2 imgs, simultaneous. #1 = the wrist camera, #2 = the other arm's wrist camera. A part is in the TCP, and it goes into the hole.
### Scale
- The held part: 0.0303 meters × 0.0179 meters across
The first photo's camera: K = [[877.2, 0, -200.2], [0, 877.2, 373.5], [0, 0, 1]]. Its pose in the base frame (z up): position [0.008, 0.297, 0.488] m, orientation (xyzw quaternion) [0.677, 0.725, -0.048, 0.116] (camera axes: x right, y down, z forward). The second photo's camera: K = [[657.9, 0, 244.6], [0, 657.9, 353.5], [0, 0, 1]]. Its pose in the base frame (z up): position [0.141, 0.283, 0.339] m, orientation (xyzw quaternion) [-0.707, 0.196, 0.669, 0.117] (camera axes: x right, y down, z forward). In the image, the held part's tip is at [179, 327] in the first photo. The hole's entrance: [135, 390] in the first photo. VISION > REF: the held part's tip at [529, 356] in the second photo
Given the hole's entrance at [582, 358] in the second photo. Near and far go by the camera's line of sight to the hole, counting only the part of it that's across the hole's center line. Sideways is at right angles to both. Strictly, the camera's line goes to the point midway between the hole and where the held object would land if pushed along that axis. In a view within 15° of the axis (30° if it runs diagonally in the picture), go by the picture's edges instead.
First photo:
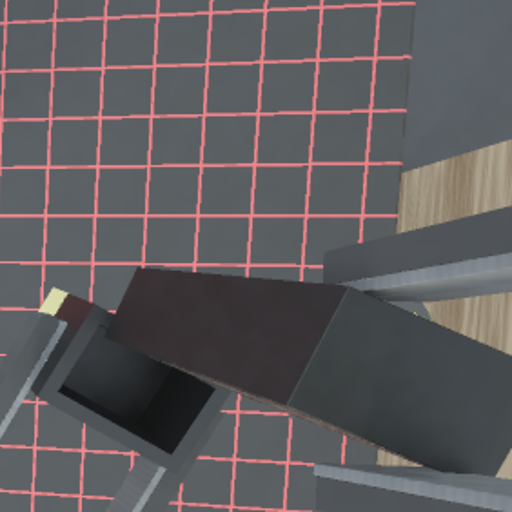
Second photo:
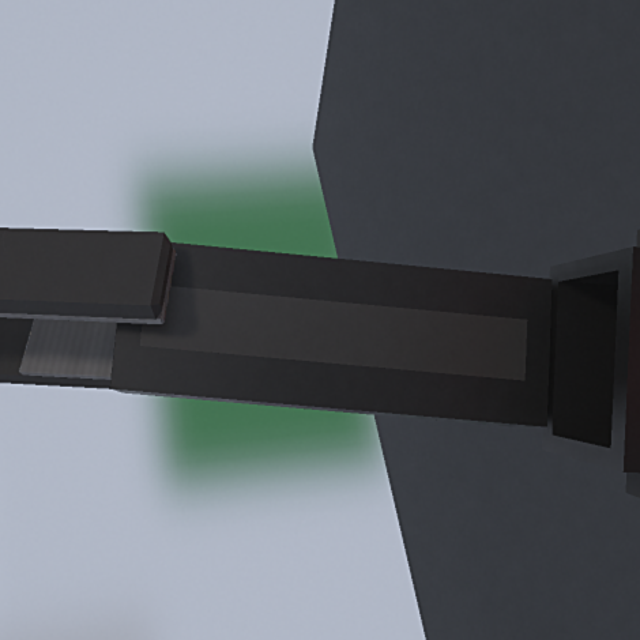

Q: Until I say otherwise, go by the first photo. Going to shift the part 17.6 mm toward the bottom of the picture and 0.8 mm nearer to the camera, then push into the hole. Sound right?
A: Not yet. Tilt the part's back end 2.3° toward the bottom of the picture and 2.7° nearer to the camera, pivoting on its tip. Turn it 5.9° clockwise, as seen from its back end. Then make that move, and guide it straight in.

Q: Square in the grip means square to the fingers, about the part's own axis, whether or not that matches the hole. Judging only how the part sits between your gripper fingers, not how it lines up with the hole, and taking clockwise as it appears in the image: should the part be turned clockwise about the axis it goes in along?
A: No

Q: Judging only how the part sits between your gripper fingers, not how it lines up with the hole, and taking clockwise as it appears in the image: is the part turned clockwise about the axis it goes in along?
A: Yes
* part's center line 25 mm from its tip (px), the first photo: [224, 339]
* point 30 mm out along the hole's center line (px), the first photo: [174, 416]
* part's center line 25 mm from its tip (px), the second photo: [415, 346]
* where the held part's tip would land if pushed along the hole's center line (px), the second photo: [534, 356]
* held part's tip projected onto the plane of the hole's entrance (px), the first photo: [178, 327]
